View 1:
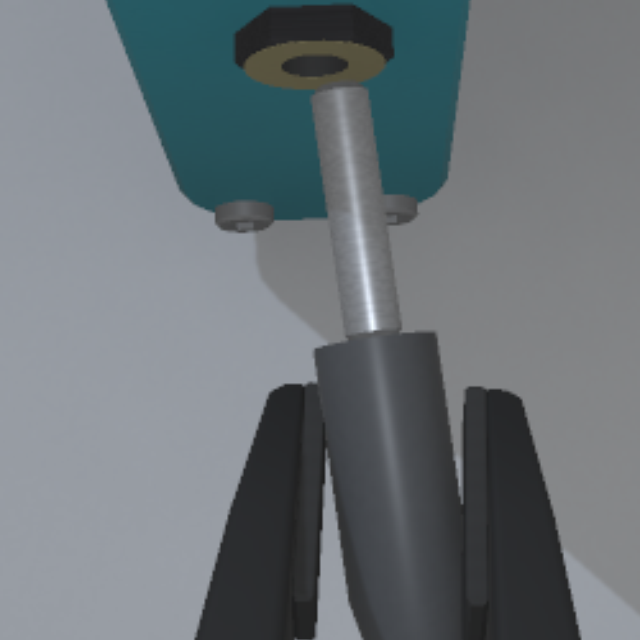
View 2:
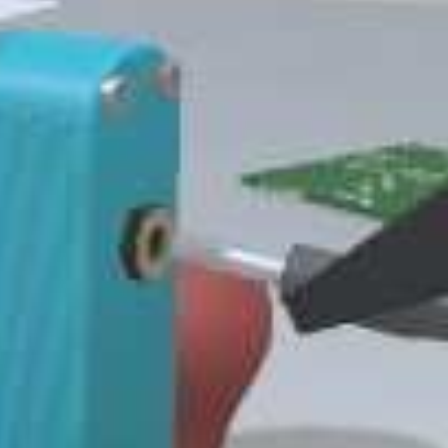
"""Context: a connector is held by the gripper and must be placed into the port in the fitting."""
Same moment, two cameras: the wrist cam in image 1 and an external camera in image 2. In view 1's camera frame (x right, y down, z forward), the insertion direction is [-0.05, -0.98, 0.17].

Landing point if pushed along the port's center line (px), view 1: (337, 64)

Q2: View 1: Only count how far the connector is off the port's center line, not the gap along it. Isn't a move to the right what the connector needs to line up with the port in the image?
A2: No

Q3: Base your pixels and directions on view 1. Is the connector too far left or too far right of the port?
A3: right
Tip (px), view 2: (171, 242)
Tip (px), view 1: (338, 85)
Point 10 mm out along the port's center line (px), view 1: (321, 204)

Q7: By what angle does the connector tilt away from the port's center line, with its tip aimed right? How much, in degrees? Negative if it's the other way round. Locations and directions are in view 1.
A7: -5

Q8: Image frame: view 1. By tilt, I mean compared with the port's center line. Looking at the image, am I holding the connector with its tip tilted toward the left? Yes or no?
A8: Yes

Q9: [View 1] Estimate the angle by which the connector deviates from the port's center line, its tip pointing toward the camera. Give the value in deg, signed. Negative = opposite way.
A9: +7

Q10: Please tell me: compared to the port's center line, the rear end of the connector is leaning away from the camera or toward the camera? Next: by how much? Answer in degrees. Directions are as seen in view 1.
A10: Away, 7 deg
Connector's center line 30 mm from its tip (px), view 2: (374, 296)
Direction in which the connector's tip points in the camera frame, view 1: [-0.14, -0.99, 0.05]
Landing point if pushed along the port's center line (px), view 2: (161, 241)
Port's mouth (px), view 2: (156, 243)
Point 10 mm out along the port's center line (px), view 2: (220, 253)
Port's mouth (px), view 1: (314, 65)
